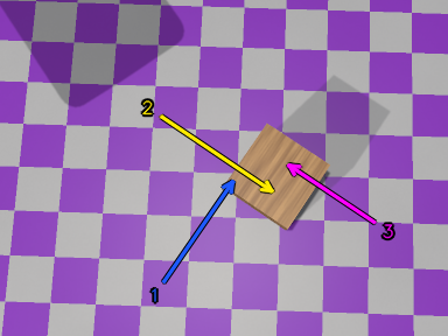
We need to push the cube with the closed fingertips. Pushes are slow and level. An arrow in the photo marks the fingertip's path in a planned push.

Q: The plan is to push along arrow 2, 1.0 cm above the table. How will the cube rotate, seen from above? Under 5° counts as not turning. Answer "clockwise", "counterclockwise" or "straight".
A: counterclockwise

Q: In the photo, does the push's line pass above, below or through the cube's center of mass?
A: Below it

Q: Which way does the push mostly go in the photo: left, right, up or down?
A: right

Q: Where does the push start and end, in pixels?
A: From [161, 116] to [271, 190]
